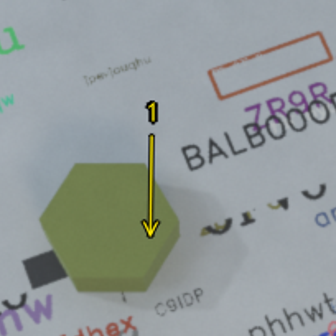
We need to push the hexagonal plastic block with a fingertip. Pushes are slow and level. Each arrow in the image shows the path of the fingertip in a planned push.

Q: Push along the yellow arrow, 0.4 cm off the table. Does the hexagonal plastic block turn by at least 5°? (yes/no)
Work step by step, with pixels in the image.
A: The push goes from [151, 135] to [150, 235].
In the image, it goes mostly down.
The center of mass is at [110, 228]. Projected to the push's height, it's at [112, 233].
The push's line passes right of the center of mass.
Pushing down, right of the center of mass, turns it clockwise.
Answer: yes
